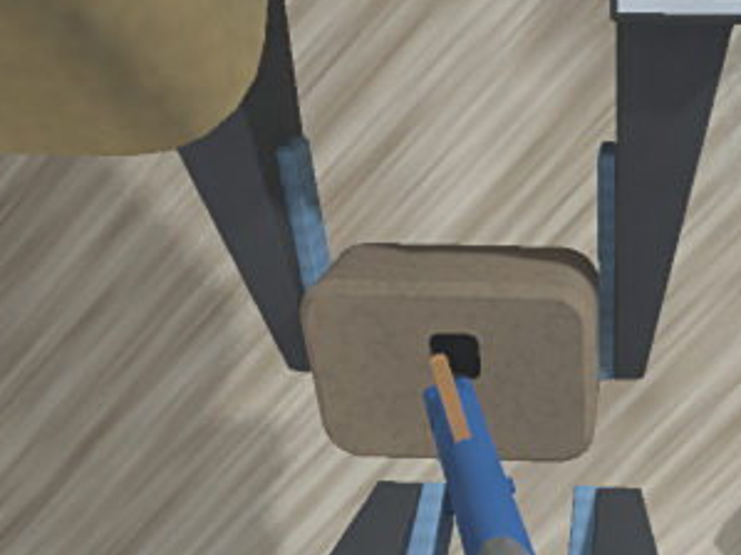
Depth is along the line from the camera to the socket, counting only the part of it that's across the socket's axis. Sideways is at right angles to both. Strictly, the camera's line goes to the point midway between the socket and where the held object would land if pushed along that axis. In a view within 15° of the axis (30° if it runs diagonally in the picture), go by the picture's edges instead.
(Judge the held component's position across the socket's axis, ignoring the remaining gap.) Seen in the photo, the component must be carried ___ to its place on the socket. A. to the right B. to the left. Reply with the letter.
B

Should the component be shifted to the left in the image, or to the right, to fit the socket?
It should be shifted to the left.

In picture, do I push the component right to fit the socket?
No

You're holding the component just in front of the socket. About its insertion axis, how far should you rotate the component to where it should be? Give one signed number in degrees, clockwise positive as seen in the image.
+10°

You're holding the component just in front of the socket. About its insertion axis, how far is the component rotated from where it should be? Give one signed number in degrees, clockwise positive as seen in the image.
-10°

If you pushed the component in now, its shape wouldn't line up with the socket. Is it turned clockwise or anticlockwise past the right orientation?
It's turned anticlockwise past it.

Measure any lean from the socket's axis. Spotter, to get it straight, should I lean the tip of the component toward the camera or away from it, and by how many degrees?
Toward the camera, 9°

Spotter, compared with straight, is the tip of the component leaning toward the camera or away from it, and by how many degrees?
Away from the camera, 9°

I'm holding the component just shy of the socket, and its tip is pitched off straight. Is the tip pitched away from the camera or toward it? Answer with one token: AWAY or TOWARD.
AWAY

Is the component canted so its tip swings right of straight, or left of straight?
Left
